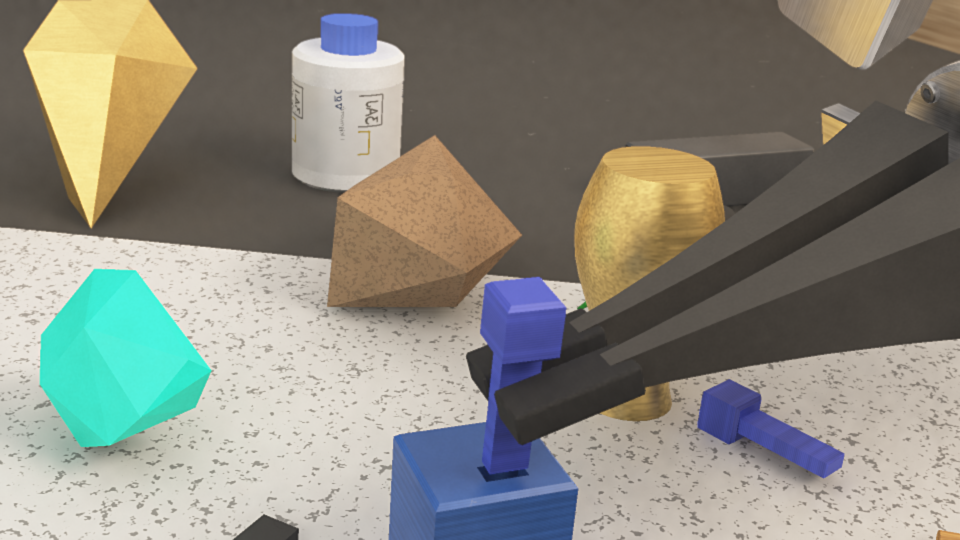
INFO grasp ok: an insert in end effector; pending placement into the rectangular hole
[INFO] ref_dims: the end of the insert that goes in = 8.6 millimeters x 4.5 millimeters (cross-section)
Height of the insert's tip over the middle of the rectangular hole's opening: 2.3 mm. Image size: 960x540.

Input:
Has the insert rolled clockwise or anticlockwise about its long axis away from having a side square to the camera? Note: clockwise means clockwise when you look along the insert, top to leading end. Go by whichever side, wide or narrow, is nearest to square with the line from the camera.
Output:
Anticlockwise
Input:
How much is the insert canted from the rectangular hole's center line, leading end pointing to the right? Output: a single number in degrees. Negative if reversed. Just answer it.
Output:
-1
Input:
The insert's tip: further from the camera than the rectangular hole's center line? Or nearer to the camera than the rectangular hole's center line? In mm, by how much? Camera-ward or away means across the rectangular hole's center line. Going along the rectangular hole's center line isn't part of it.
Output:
Nearer, 1.6 mm
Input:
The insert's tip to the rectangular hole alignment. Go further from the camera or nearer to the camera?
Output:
Further
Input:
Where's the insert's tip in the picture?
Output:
(504, 466)
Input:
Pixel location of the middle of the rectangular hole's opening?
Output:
(503, 471)
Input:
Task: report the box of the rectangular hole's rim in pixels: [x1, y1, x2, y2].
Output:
[476, 460, 529, 482]
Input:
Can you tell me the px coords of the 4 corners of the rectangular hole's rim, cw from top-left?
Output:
(476, 467), (519, 460), (529, 475), (486, 482)
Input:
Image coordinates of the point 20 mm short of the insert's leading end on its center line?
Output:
(514, 383)
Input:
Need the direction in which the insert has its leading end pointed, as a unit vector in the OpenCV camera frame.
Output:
[-0.09, 0.89, 0.44]
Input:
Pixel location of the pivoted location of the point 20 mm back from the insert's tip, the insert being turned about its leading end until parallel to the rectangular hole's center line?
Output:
(512, 381)
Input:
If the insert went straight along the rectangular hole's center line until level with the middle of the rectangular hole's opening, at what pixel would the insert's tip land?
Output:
(503, 475)
